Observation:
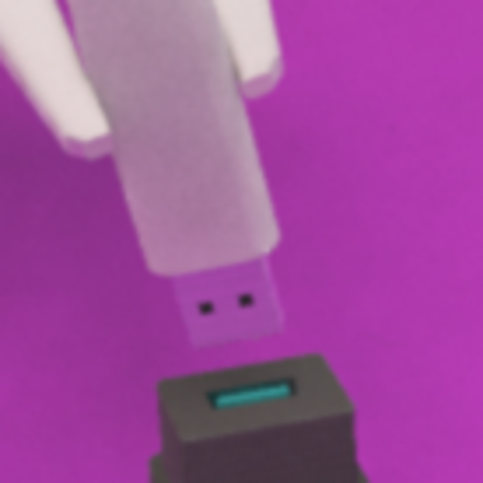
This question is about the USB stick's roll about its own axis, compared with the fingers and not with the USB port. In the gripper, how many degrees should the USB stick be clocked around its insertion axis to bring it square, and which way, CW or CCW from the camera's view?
19° CCW
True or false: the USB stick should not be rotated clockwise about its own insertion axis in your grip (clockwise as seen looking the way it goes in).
True
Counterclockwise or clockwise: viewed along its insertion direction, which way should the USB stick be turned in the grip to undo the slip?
It should be turned counterclockwise in the grip.
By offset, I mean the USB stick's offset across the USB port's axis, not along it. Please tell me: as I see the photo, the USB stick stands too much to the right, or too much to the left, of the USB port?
Too much to the left
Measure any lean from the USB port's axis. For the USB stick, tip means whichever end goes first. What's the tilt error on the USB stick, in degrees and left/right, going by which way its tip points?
12° right
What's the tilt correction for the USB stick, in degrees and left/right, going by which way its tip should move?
12° left
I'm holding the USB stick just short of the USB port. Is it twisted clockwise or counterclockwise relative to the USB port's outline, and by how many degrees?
Clockwise, 19 degrees.
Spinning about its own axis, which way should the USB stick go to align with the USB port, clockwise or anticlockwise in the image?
It should go anticlockwise.
